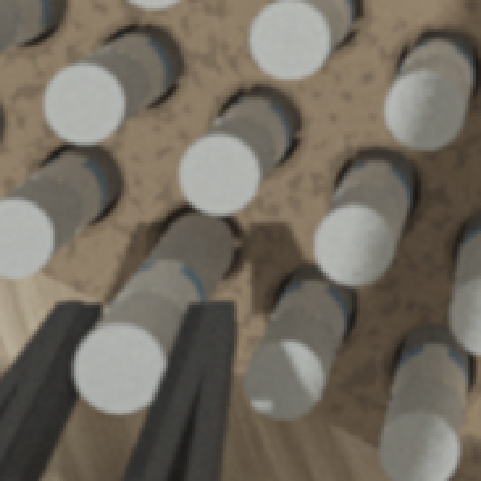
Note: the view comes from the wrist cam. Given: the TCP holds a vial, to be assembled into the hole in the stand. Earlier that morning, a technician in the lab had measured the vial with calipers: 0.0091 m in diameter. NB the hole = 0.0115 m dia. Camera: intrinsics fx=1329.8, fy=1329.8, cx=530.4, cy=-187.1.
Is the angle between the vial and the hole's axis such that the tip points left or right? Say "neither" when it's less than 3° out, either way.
neither

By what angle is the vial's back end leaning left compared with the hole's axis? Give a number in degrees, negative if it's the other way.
-2

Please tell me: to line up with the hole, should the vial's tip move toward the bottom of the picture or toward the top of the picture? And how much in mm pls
down, 1 mm

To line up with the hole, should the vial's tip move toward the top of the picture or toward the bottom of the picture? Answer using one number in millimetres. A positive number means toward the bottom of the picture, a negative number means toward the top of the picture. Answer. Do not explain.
1

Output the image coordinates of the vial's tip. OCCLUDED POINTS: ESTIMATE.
(200, 244)

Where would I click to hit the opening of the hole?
(195, 248)

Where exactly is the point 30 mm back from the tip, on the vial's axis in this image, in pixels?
(140, 336)

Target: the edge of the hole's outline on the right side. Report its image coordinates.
(239, 248)

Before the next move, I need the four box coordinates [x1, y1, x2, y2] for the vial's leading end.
[169, 213, 232, 275]

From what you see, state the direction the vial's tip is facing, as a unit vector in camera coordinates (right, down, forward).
[-0.03, -0.01, 1.00]

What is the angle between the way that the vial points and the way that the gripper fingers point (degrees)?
17°

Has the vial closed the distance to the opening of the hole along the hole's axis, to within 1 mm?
yes

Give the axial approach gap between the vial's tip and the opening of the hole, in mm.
0 mm

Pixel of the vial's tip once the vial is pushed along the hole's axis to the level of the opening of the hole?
(201, 244)
